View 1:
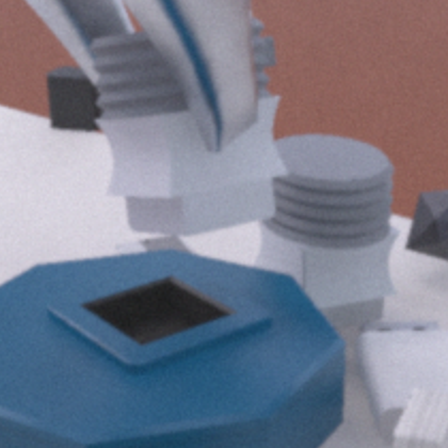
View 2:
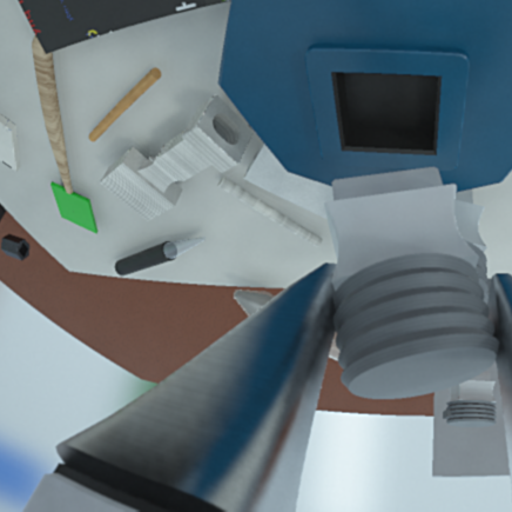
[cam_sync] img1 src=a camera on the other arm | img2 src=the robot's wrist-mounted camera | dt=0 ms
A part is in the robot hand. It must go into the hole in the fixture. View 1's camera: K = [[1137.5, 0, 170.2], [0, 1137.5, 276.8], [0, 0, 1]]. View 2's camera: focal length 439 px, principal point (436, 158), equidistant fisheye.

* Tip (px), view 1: (201, 224)
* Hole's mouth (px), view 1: (157, 308)
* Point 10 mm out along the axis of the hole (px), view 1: (156, 272)
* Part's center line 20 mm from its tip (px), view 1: (191, 147)
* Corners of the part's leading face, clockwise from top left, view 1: (133, 231), (213, 214), (272, 217), (187, 236)
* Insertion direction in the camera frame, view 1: [0.03, 0.91, 0.41]
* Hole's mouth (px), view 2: (387, 116)
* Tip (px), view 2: (385, 202)
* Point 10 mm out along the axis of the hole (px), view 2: (383, 140)
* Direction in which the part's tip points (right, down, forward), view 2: [-0.23, -0.74, 0.63]
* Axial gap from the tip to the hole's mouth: 19 mm
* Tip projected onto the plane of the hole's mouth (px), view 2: (391, 154)
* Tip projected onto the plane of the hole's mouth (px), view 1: (203, 291)
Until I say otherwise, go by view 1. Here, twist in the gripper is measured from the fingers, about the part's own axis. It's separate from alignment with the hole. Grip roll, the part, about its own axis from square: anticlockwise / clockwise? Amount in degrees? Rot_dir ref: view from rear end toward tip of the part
0°
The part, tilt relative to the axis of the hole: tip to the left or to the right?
Right
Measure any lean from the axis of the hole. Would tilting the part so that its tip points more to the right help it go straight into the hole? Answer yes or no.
no
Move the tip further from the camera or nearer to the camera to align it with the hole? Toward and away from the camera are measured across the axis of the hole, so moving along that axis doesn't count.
Nearer
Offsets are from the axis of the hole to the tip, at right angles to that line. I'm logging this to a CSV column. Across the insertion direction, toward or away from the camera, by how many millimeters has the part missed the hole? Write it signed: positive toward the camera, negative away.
-10
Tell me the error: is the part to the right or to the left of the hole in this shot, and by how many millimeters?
To the right, 12 millimeters
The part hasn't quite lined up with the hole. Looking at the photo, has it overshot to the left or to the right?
It has overshot to the right.
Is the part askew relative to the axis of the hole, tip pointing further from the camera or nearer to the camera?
Nearer
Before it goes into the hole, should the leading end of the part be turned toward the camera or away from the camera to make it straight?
away
